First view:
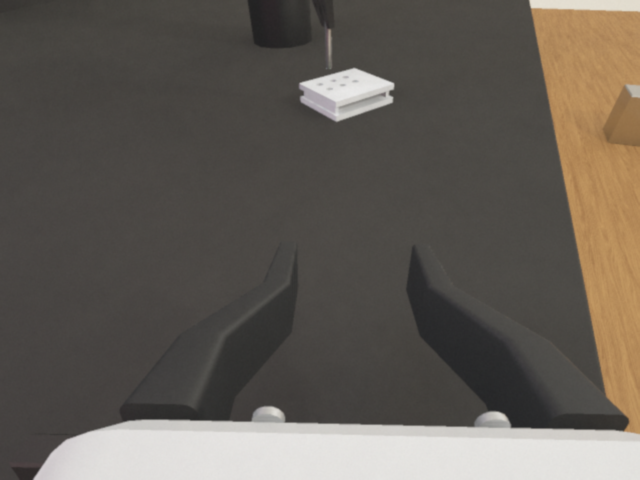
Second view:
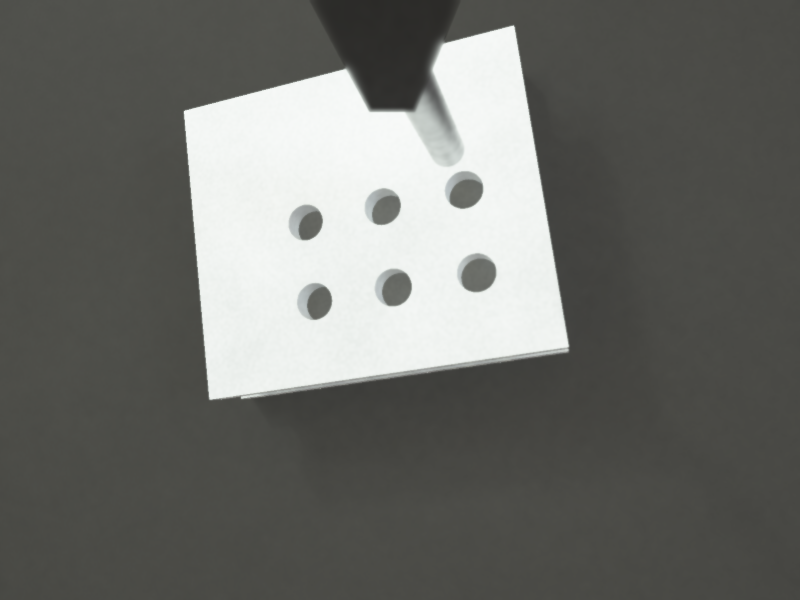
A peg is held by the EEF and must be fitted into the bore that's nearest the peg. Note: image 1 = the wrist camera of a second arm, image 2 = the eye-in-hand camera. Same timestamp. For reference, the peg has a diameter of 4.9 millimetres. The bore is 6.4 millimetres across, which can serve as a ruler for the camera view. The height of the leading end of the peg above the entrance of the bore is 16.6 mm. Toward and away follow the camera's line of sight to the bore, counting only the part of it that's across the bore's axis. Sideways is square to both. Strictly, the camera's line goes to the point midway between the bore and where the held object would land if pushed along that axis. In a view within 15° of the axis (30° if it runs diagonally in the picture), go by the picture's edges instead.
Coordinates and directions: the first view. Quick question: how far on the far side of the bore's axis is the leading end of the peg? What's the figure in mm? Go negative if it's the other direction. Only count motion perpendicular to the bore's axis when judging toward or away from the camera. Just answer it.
-1
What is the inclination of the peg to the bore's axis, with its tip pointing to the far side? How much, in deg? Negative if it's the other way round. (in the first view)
0
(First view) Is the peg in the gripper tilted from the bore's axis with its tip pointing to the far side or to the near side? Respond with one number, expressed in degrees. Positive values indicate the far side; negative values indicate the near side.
0
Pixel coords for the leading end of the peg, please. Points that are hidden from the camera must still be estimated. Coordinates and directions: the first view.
(328, 68)
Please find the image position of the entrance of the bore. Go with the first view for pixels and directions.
(329, 88)
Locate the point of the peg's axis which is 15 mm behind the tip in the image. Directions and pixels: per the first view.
(328, 48)
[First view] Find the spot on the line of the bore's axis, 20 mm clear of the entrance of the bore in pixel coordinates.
(328, 63)
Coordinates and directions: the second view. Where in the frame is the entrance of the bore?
(463, 189)
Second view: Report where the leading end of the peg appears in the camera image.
(447, 150)
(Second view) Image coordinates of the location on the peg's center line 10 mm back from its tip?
(433, 123)
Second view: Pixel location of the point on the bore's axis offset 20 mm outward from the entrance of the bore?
(441, 147)
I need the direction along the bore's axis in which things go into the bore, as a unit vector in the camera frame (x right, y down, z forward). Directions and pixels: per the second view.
[0.24, 0.11, 0.96]
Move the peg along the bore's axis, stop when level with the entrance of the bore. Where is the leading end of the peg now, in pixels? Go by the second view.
(465, 185)
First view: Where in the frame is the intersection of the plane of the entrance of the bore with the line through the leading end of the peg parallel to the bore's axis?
(329, 89)
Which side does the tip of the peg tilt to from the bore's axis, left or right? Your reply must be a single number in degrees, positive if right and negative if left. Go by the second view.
0
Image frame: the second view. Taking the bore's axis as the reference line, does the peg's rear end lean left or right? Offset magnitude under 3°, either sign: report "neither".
neither
